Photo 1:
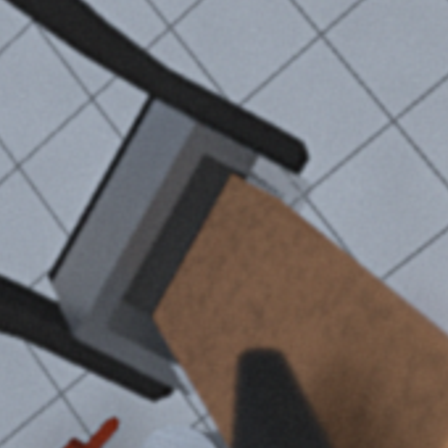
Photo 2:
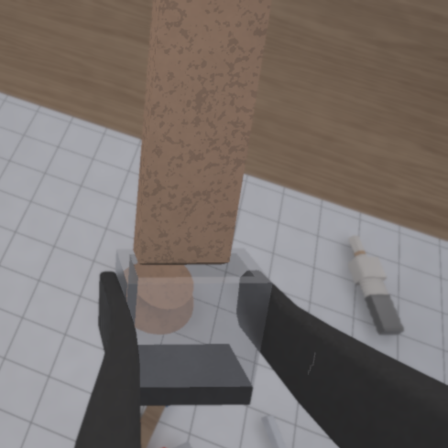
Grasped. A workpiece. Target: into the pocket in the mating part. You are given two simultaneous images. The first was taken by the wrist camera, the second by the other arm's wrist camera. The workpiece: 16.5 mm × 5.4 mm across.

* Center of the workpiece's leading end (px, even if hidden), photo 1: [213, 256]
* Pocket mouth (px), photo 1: [193, 262]
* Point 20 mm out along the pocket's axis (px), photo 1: [237, 313]
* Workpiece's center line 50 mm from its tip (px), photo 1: [351, 416]
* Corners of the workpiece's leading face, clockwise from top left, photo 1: [233, 184], [264, 200], [193, 325], [163, 310]
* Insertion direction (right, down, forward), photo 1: [-0.02, -0.20, 0.98]
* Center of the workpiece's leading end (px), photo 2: [179, 260]
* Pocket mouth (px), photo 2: [189, 264]
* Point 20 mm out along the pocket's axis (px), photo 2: [201, 159]
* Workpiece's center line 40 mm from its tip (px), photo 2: [206, 31]
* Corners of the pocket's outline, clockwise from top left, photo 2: [129, 254], [236, 253], [254, 276], [138, 277]
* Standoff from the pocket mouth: 0.2 mm
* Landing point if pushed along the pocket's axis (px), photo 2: [179, 261]
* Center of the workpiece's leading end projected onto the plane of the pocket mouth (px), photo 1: [213, 255]

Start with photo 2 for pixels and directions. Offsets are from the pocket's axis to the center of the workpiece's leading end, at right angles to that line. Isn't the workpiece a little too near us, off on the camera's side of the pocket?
No

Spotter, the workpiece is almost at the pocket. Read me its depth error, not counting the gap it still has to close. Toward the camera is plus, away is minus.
-0.9 mm

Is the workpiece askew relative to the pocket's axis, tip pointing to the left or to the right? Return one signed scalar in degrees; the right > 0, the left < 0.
-1

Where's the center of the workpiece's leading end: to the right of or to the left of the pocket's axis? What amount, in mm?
Left, 1.9 mm
